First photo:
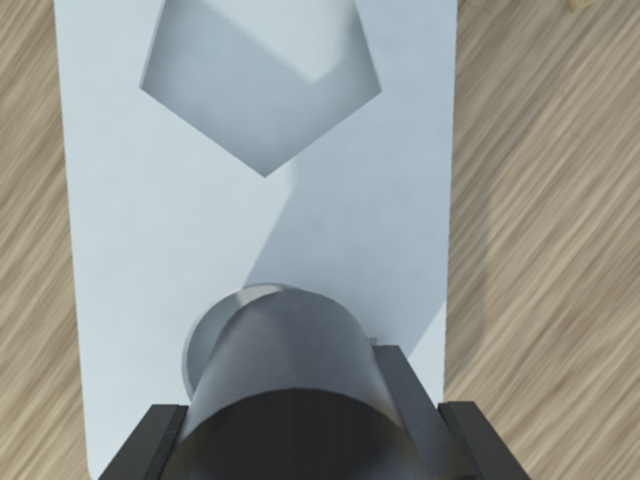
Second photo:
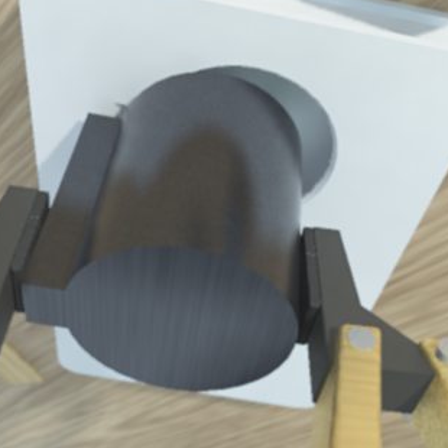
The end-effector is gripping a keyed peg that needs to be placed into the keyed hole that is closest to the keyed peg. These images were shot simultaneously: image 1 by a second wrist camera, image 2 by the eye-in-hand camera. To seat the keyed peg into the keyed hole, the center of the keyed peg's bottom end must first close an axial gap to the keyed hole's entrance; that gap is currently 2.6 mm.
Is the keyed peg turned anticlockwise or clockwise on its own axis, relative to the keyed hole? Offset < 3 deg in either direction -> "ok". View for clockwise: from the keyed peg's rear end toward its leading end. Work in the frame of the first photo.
ok

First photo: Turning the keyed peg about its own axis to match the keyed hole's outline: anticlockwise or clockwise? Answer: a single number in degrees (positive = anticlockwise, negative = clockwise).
0

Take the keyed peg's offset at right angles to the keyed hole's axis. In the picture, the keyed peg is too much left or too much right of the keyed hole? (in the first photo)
Too much right

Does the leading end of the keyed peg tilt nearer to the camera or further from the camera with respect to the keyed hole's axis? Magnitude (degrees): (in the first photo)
Nearer, 3 deg

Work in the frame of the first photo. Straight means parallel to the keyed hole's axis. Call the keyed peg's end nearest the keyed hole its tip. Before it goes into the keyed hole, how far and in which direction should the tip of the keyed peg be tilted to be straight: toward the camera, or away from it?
3° away from the camera

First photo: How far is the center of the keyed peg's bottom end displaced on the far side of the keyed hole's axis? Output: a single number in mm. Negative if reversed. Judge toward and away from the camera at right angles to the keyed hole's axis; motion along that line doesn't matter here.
-0.6
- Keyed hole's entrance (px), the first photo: (267, 365)
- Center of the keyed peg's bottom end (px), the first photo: (292, 367)
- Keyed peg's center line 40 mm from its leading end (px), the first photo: (294, 476)
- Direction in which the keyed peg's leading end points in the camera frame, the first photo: [-0.07, -0.17, 0.98]
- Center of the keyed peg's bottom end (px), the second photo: (210, 154)
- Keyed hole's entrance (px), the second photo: (239, 151)
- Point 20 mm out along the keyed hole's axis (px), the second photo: (231, 214)
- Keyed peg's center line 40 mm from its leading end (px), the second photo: (186, 290)
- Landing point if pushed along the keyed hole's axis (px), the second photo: (211, 147)
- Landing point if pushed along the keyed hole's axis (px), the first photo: (292, 363)

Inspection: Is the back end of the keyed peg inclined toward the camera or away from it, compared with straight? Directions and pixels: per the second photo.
The back end is inclined 2° toward the camera.

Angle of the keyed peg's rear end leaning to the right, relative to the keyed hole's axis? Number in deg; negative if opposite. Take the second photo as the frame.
0
